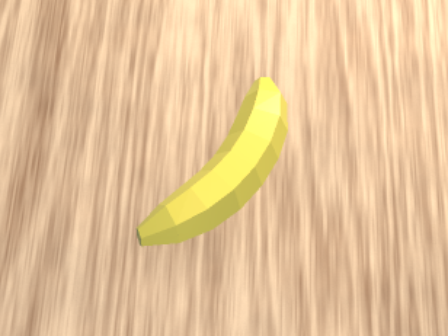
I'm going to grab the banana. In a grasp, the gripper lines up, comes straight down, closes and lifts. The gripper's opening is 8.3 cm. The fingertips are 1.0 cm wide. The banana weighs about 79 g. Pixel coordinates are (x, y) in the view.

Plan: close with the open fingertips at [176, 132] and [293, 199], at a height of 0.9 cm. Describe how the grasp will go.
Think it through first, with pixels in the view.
Way in: clear.
The fingers overlap it by 2.1 cm from their tips.
Width at the pads: 3.4 cm
Once gripped, the pads press on it head-on.
Weight: about 79 g
Center of mass: [230, 165], 0.4 cm horizontally from the middle of where it's gripped
The pads can hold that.
Answer: It's held firmly, and lifts cleanly.
